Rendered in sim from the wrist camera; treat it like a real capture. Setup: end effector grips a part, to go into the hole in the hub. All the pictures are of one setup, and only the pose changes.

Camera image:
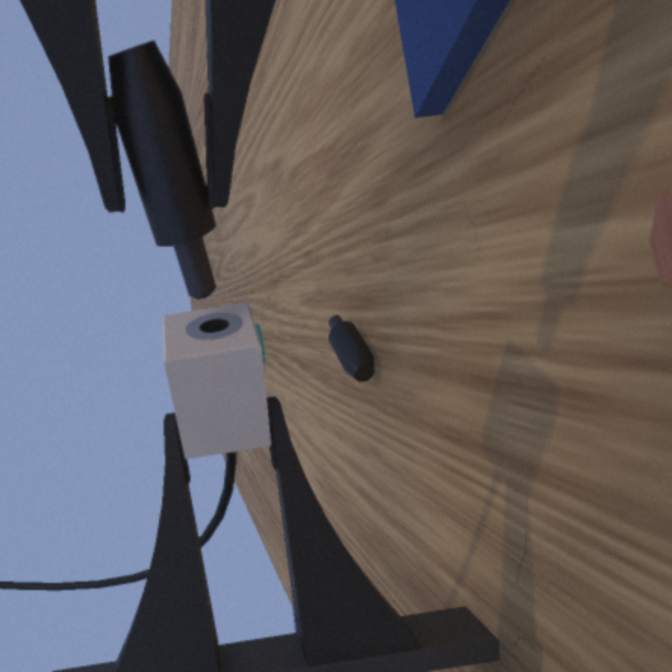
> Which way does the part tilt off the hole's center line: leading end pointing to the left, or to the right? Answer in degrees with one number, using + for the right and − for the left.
7.4

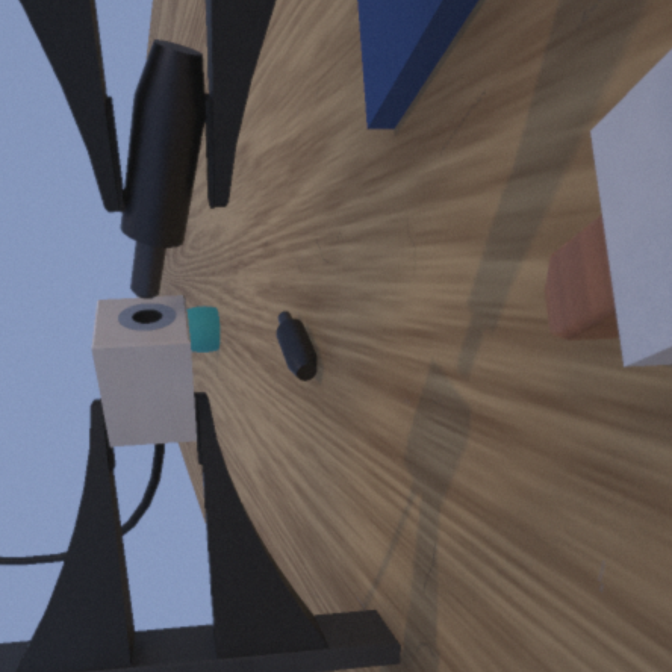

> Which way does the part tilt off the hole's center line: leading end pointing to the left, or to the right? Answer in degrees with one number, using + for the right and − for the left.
-14.0

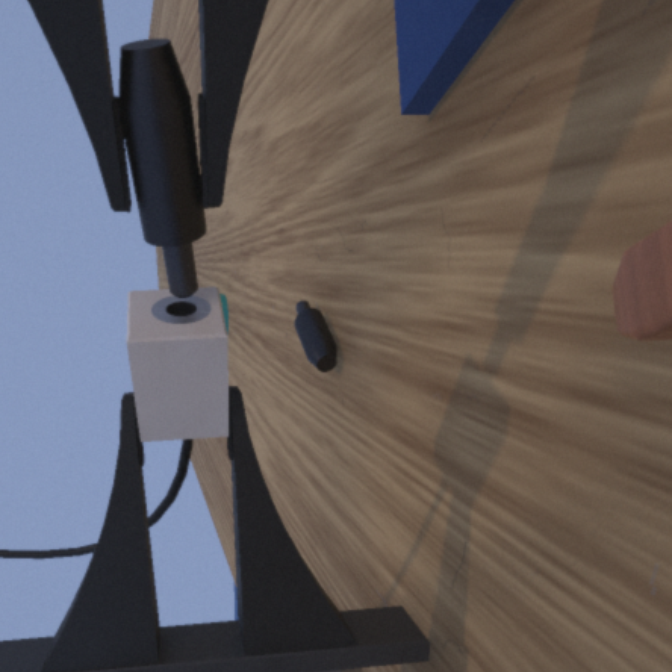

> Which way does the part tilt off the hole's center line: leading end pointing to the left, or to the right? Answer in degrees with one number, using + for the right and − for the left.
5.2

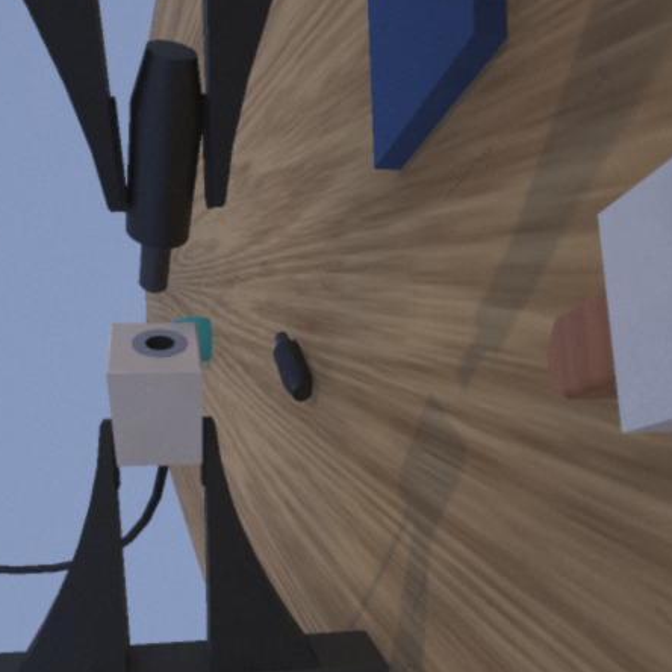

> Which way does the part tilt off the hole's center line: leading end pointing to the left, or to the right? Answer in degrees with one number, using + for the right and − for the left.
-6.8

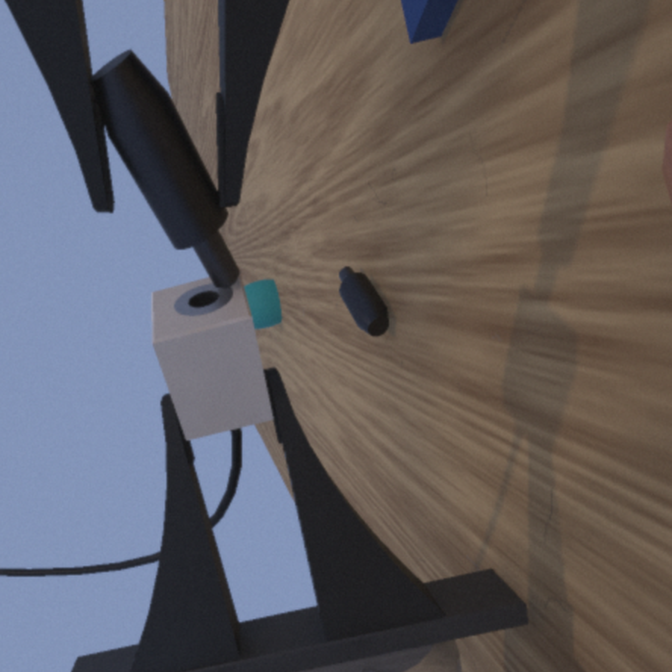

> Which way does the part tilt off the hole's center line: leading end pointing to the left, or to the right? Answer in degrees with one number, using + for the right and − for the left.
15.1

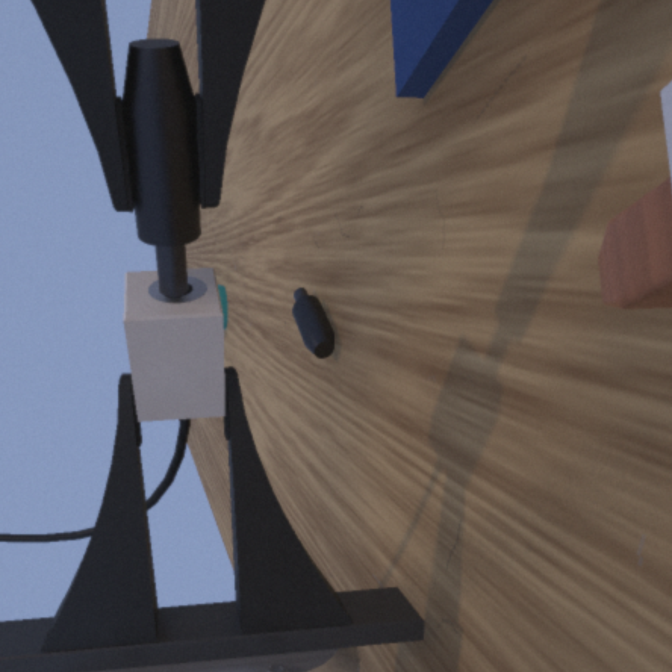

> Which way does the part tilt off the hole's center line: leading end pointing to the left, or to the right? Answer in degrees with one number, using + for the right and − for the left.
0.0

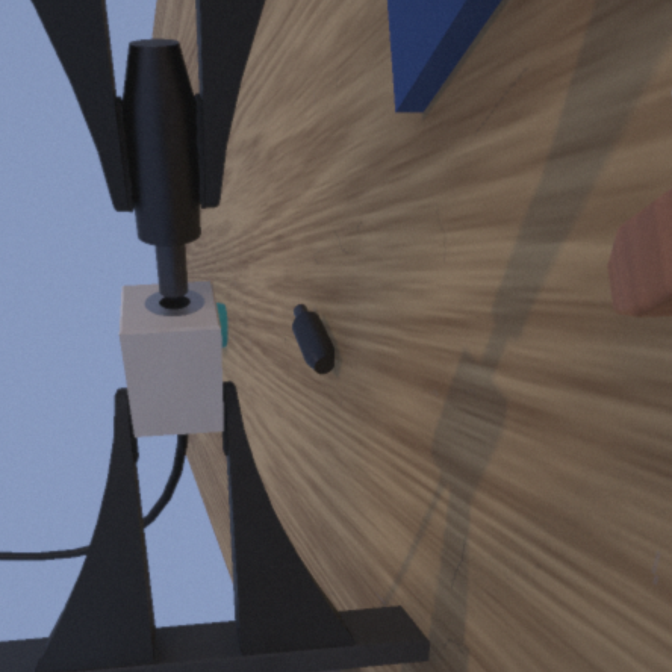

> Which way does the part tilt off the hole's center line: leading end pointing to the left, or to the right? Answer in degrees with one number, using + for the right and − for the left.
0.0

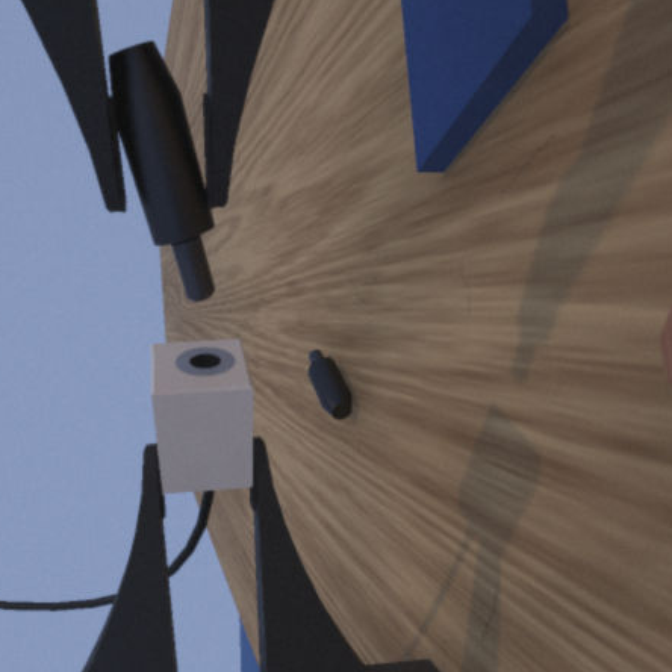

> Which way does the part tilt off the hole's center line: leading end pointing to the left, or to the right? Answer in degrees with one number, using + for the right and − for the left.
13.9
